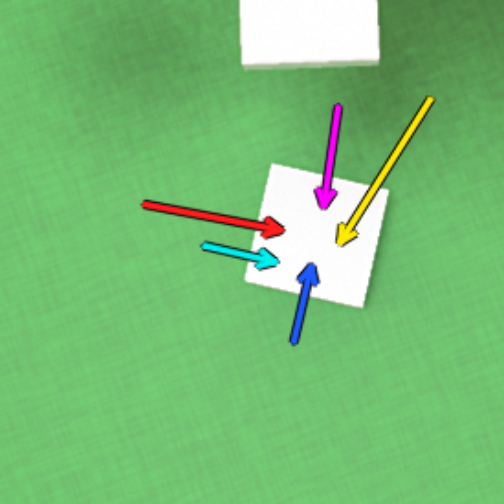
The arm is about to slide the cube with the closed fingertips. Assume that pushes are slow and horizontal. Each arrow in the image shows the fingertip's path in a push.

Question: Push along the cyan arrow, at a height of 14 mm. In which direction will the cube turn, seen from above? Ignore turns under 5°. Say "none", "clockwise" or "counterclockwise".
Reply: counterclockwise
